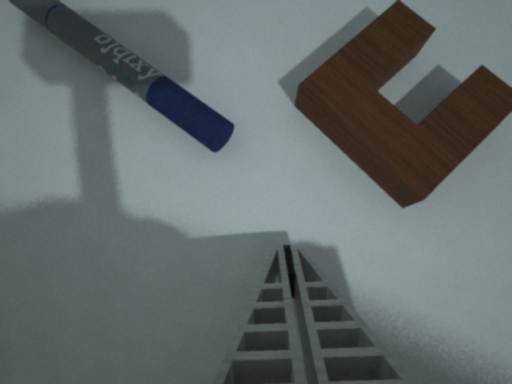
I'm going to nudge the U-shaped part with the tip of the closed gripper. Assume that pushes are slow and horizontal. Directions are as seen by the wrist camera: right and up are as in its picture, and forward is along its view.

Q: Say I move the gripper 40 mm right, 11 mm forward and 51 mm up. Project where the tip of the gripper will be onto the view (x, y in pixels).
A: (370, 139)

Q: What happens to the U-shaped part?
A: It slides along with almost no turn.

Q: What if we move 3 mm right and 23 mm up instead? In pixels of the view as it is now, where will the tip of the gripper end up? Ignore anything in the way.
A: (294, 201)
